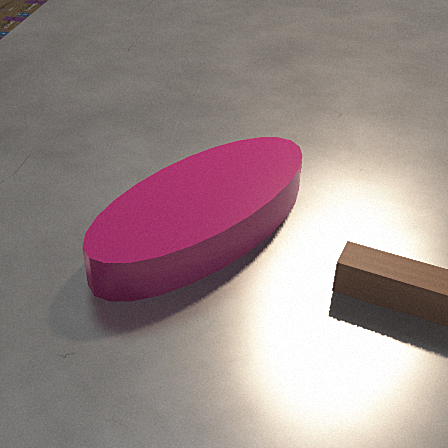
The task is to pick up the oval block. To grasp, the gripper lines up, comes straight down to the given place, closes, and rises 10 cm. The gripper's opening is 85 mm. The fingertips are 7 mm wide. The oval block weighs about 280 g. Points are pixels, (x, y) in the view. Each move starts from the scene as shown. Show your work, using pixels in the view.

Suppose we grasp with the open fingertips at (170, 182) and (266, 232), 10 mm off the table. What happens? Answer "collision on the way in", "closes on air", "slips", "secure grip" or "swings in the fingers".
Way in: clear.
The fingers overlap it by 19 mm from their tips.
Width at the pads: 74 mm
Once gripped, the pads press on it head-on.
Weight: about 280 g
Center of mass: (203, 209), 13 mm horizontally from the middle of where it's gripped
The pads can hold that.
Answer: secure grip

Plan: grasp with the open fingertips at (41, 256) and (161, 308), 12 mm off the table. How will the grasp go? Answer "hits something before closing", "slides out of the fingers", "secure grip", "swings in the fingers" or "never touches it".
Way in: clear.
The fingers overlap it by 17 mm from their tips.
They meet a corner or a slope.
That's too steep for friction to hold.
Answer: slides out of the fingers

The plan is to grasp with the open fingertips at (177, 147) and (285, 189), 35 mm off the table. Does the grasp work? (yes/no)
Way in: clear.
Between the pads: nothing. They close 7 mm short of it.
Answer: no

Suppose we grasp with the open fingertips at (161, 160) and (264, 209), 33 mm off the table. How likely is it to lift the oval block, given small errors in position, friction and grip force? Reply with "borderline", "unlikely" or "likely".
Way in: clear.
Between the pads: nothing. They close 4 mm short of it.
Answer: unlikely

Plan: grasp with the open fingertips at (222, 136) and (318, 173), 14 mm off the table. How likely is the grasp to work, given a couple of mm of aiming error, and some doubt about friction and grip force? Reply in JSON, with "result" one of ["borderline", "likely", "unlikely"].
Way in: clear.
The fingers overlap it by 15 mm from their tips.
They only catch its edge, so the first finger pushes it aside.
Answer: {"result": "unlikely"}
